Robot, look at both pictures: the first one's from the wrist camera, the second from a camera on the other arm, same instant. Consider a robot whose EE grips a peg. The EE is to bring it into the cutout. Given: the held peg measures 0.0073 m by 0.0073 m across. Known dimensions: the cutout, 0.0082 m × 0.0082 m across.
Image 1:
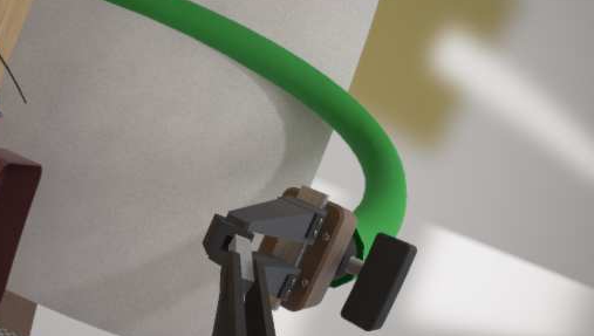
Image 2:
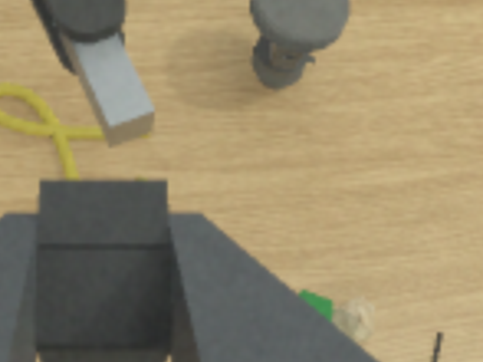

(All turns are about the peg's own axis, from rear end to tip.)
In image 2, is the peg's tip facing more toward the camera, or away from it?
toward
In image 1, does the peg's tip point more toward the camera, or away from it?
away
